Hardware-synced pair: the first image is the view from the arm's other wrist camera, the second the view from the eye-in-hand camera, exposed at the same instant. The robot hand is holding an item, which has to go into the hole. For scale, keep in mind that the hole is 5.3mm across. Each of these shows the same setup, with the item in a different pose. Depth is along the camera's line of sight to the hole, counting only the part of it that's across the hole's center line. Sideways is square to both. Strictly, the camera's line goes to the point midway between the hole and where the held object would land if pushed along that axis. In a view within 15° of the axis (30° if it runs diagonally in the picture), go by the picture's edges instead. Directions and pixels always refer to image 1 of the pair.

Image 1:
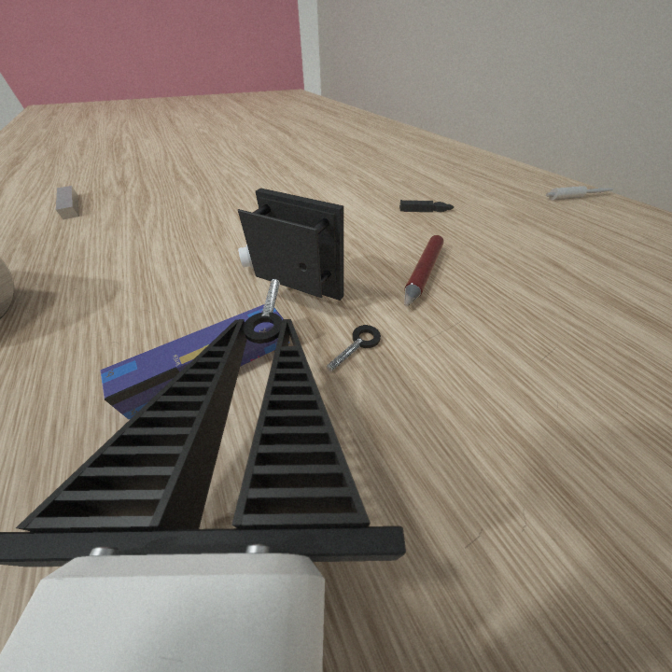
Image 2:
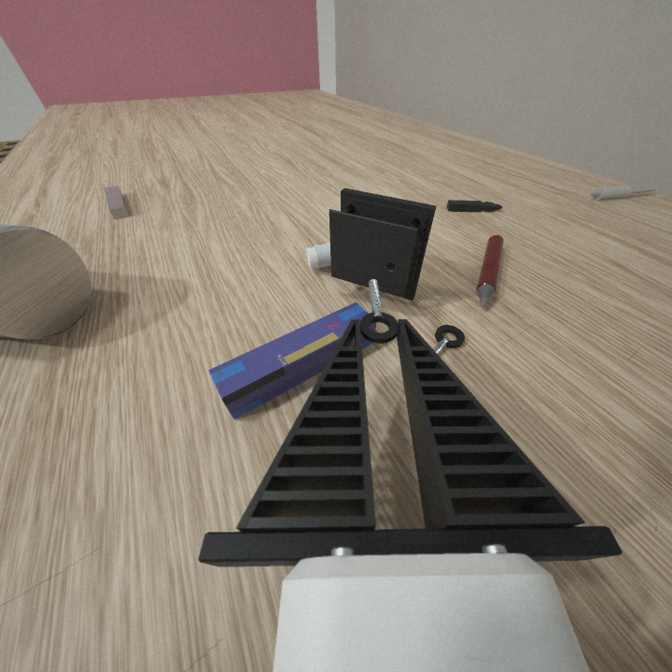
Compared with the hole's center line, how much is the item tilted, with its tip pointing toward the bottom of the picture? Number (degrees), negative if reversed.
-19
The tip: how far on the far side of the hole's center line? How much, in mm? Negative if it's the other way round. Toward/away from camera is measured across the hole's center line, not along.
-2
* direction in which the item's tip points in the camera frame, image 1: [-0.01, -0.73, 0.68]

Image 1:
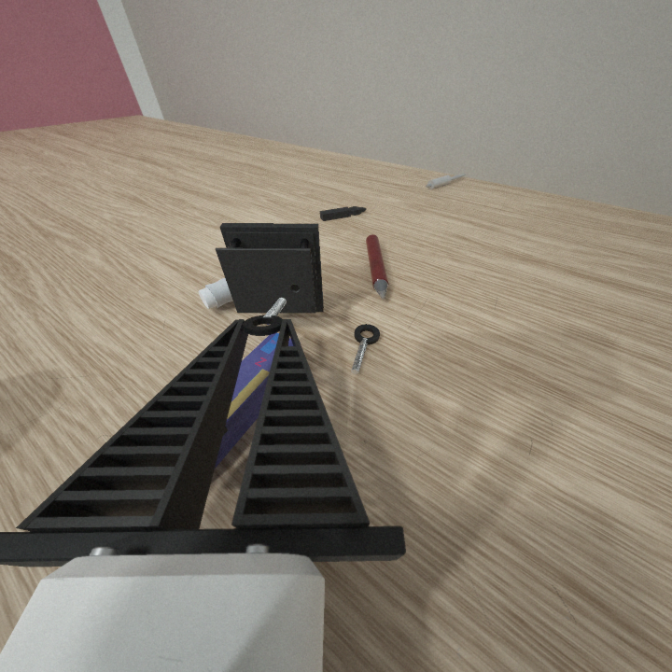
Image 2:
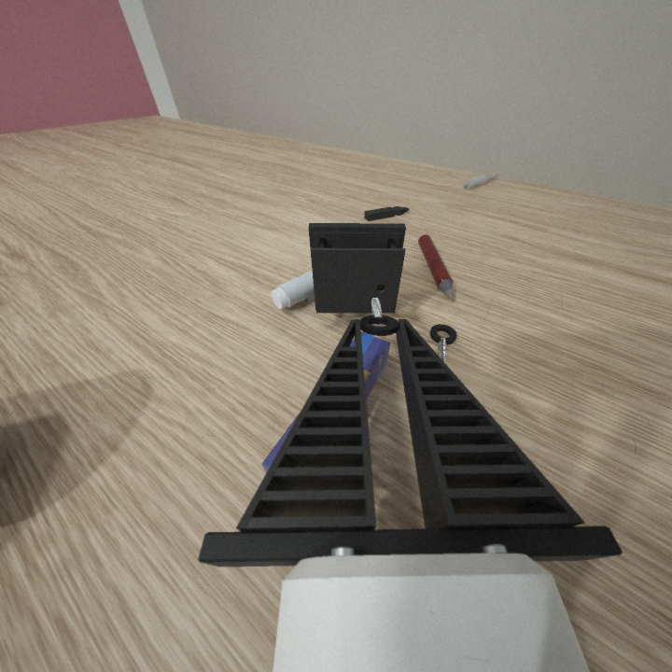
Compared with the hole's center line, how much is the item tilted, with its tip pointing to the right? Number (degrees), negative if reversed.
9
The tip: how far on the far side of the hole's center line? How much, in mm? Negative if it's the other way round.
-2
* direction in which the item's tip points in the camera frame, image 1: [0.04, -0.43, 0.90]
